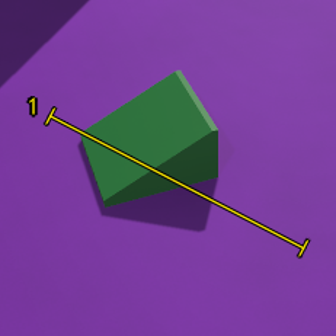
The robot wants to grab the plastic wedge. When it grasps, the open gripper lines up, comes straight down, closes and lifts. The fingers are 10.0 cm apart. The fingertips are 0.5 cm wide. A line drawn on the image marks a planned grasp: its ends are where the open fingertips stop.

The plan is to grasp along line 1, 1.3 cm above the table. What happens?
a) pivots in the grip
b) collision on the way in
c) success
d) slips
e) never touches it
e
